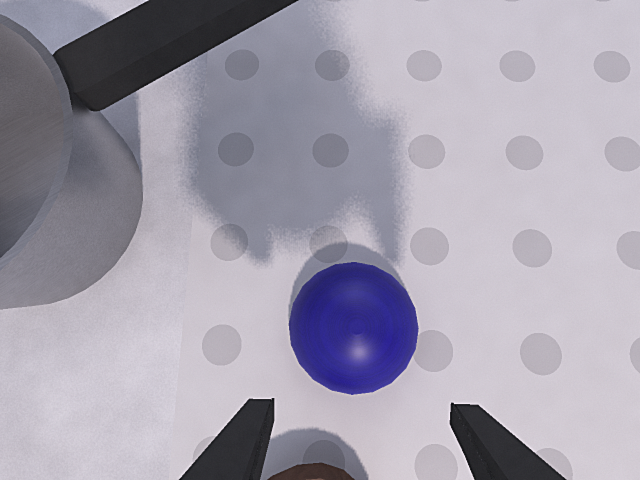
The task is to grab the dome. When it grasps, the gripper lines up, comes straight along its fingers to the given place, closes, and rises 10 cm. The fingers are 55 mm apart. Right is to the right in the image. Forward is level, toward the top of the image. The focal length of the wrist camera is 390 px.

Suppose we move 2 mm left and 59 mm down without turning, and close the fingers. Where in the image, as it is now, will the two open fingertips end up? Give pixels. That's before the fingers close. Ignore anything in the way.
(288, 380) and (407, 383)

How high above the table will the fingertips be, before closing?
9 mm

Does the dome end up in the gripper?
No
